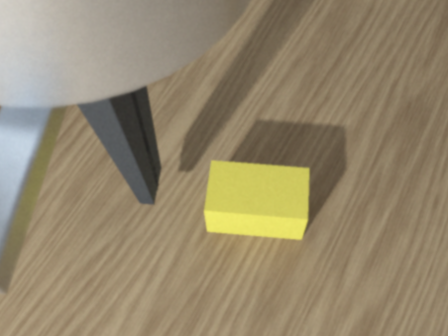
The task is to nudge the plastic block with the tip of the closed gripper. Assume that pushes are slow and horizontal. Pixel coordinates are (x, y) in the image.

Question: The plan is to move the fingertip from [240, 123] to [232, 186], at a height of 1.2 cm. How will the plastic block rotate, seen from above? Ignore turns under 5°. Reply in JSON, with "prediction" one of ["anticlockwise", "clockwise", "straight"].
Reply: {"prediction": "anticlockwise"}

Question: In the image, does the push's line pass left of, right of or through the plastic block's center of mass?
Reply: Left of it

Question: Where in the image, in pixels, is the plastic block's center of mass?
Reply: [257, 200]

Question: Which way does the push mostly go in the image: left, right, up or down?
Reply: down
